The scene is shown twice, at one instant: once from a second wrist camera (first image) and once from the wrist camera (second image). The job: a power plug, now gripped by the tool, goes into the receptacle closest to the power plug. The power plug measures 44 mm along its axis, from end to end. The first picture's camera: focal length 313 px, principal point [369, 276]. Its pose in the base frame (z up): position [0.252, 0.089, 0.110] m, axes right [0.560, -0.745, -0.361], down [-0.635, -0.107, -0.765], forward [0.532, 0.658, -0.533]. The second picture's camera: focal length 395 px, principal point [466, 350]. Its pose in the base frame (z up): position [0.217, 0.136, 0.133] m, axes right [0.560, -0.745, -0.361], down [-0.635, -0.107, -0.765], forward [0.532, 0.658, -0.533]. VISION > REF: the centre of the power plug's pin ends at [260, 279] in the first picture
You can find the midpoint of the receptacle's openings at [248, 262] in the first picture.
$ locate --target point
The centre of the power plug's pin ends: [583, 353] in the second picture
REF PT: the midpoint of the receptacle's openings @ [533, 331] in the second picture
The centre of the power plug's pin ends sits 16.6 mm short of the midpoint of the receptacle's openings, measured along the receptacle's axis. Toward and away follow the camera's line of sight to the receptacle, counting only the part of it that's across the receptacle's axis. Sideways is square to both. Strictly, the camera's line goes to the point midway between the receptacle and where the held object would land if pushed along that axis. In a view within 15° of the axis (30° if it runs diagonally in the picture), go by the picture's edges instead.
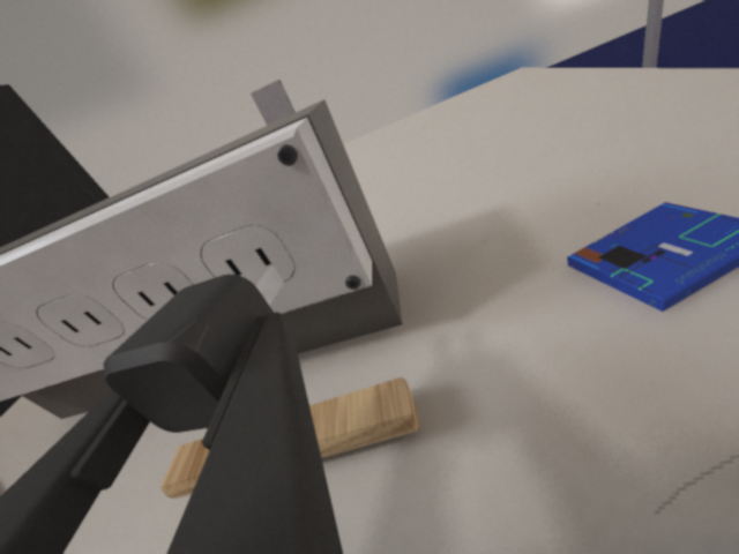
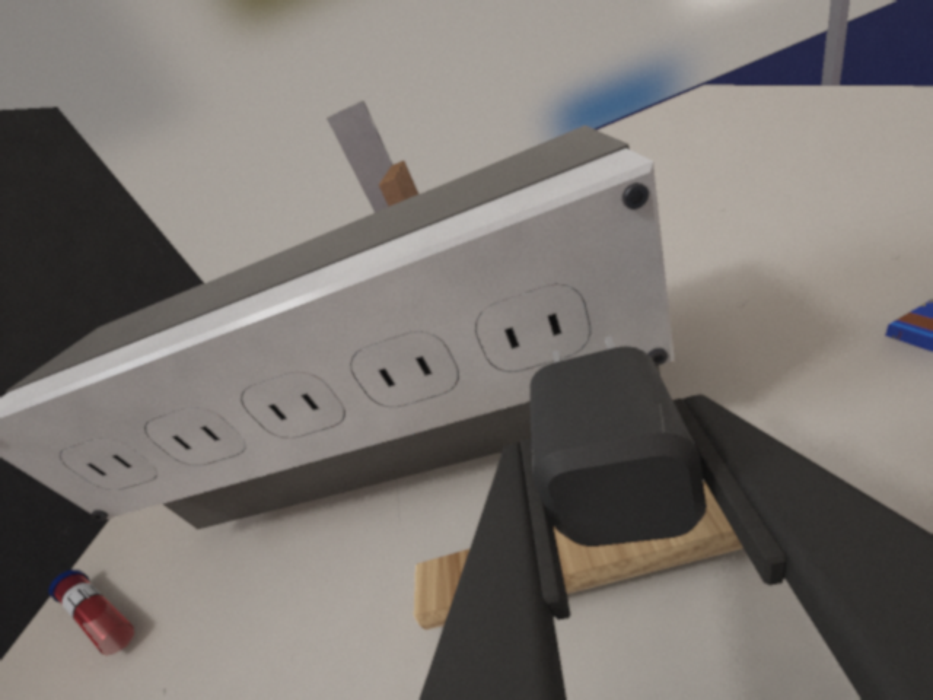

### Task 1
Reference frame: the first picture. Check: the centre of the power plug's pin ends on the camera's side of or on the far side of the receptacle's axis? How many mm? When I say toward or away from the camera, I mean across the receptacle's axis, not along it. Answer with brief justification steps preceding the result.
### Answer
The first picture: tip at [260, 279], receptacle at [248, 262]
The second picture: tip at [583, 353], receptacle at [533, 331]
Let g be the gap along the axis, d the offset away from the first picture's camera, and s the offset to the right in the first picture
s ≈ 6.0 mm
In the first picture it looks 3.0 mm out along the axis: 0.61 g + 0.79 d - 0.03 s = 3.0
In the second picture it looks 10.7 mm across the axis (right is positive): -0.78 d + 0.63 s = 10.7
Solving: g = 16.7 mm, d = -8.9 mm
So: 8.9 mm to the camera's side
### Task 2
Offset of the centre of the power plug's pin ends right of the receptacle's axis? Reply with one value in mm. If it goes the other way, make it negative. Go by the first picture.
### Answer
+6.0
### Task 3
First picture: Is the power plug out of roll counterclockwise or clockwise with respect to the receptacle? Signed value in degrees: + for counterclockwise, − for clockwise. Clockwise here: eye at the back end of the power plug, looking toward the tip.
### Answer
+1
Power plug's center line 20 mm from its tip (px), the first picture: [229, 321]
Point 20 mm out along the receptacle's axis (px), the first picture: [228, 296]
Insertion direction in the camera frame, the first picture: [0.00, -0.57, 0.82]
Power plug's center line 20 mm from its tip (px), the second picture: [597, 405]
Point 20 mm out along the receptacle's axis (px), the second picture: [544, 374]
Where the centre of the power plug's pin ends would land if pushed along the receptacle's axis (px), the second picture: [569, 319]
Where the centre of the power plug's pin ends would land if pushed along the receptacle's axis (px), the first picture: [273, 252]
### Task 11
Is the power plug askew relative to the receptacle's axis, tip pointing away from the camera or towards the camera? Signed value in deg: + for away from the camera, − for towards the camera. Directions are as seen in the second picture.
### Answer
+5
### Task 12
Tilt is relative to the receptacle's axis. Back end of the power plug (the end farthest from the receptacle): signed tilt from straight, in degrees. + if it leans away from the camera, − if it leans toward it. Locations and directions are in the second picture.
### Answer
-5°
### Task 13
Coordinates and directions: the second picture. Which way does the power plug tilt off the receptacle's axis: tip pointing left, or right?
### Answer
Right
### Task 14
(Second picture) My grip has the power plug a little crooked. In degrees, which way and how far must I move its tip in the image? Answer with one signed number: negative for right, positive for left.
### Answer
5°
